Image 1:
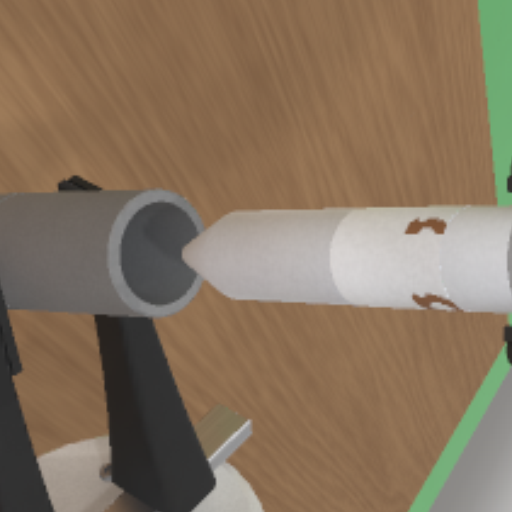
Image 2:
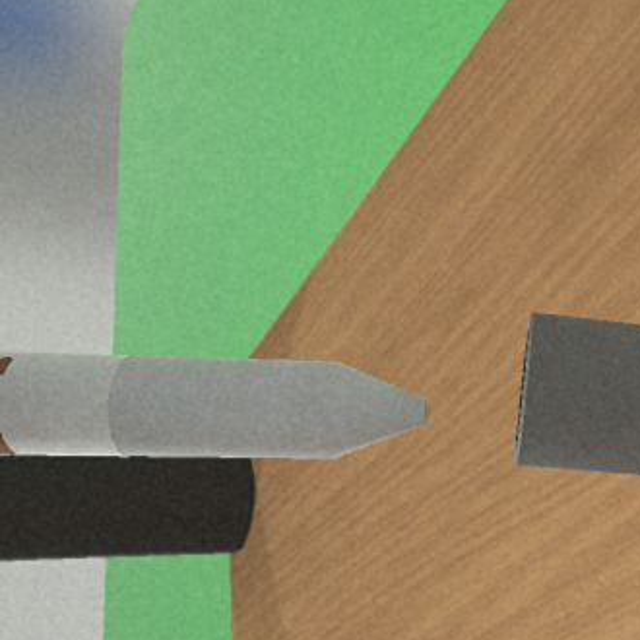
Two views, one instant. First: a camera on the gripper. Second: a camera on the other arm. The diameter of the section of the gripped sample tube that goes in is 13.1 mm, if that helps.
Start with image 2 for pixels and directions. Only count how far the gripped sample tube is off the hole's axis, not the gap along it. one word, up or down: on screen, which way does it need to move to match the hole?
up
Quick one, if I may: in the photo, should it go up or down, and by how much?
Up, 4.5 mm
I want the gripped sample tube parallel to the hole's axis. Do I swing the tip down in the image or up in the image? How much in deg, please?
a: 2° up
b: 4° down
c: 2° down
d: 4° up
b
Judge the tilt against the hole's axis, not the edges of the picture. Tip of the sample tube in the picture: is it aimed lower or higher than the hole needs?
higher
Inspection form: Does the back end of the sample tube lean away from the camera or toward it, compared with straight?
The back end leans 3° away from the camera.
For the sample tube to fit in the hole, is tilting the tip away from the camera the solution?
Yes
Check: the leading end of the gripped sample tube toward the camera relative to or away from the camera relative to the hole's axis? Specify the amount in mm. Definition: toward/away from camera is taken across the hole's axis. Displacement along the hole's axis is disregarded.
2.9 mm away
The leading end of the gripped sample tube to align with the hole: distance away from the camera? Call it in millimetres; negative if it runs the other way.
-2.9
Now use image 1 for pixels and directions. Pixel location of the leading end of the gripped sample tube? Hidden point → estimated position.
(190, 254)
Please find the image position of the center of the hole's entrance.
(162, 253)
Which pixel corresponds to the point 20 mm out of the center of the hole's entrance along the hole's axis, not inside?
(251, 255)
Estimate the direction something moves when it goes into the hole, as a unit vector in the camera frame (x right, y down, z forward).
[-0.85, 0.00, 0.52]
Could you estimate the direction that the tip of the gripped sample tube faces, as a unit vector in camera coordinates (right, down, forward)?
[-0.80, 0.01, 0.59]
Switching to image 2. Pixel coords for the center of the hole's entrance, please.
(522, 388)
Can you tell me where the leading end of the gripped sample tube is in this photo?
(426, 412)
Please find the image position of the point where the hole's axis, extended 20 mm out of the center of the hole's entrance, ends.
(369, 373)
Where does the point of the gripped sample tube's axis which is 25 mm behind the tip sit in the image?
(231, 407)
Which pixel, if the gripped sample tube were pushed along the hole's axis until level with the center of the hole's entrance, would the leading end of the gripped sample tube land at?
(518, 420)
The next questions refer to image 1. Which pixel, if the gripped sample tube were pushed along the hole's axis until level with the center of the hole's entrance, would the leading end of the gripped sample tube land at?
(135, 253)
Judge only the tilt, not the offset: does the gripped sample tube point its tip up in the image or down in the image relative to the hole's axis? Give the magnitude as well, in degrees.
0°
